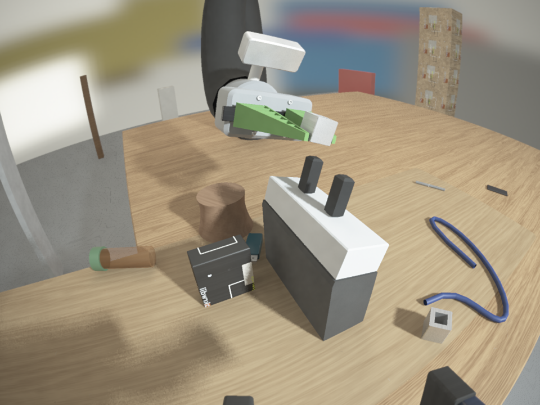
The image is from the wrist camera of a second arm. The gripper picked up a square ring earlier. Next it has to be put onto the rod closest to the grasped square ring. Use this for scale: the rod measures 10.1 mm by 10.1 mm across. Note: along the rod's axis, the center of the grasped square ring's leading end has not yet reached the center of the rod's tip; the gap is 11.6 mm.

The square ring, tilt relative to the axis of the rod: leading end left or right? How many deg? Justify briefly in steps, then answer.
Leading end at [313, 140]
10 mm back along its center line: [317, 127]
If it were straight, that would be at [316, 127]
The difference has a component of 0.9 px right
At about 1.32 px/mm, that's 0.9 / 1.32 = 0.7 mm
Its back end leans asin(0.7 / 10) = 4° that way, so its leading end points left
=> Left, 4°
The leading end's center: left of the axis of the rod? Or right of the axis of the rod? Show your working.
Leading end at [313, 140], rod at [315, 157]
Gap along the axis ≈ 11.6 mm
Pushed straight on, it lands at [309, 154]
Its miss has a component of 5.9 px left
Scale that way ≈ 1.31 px/mm
Offset = 5.9 / 1.31 = 4.5 mm
=> Left
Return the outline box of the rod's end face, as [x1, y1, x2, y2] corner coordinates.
[309, 155, 321, 159]
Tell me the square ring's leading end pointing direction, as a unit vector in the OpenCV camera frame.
[-0.28, 0.88, 0.39]
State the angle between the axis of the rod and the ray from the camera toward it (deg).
78°
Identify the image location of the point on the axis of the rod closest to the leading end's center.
[319, 142]
